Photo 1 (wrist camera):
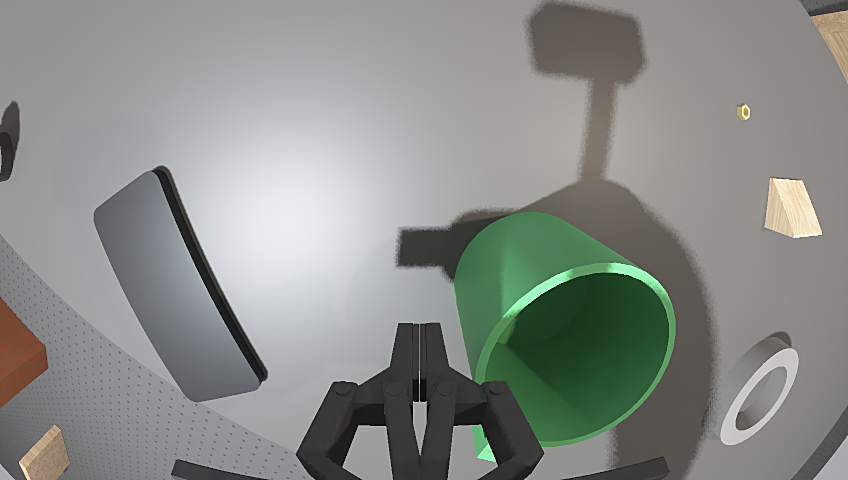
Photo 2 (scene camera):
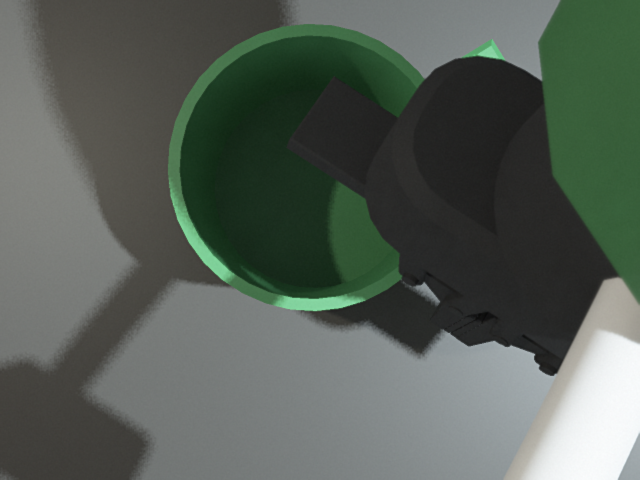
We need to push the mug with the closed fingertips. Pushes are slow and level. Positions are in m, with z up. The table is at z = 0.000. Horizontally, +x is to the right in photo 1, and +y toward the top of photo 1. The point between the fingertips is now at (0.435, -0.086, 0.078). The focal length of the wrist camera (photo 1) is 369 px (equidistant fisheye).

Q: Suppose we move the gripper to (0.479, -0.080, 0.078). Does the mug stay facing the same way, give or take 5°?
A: No
